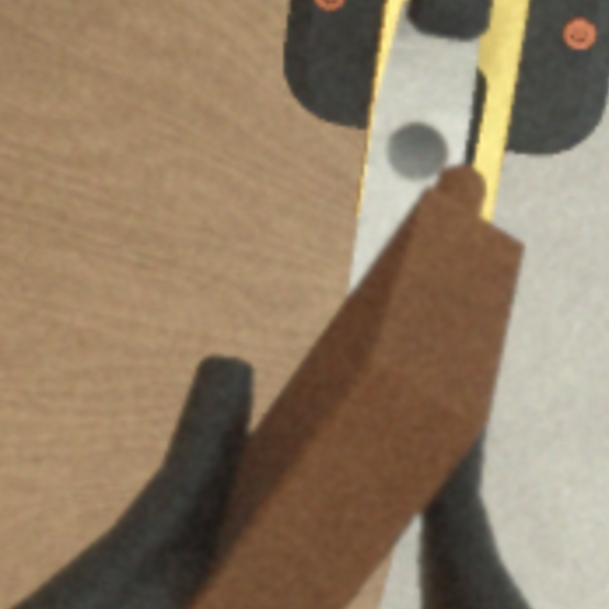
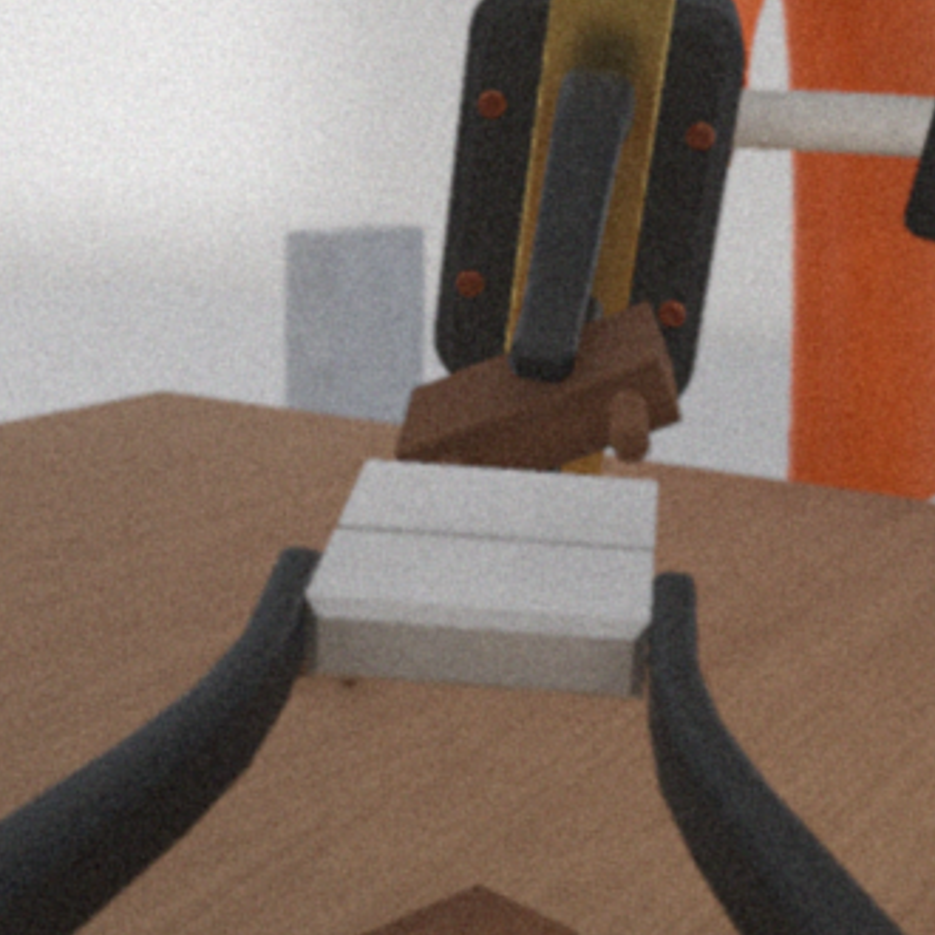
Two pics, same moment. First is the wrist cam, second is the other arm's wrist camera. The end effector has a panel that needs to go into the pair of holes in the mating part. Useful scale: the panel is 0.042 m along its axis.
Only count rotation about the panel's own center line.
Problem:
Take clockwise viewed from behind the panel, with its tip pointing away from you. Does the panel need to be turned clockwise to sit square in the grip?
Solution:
No

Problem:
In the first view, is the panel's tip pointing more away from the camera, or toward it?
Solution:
Away

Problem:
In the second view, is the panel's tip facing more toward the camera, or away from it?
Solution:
Toward

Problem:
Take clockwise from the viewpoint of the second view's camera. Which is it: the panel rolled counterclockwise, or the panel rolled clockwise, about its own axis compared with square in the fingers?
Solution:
Counterclockwise
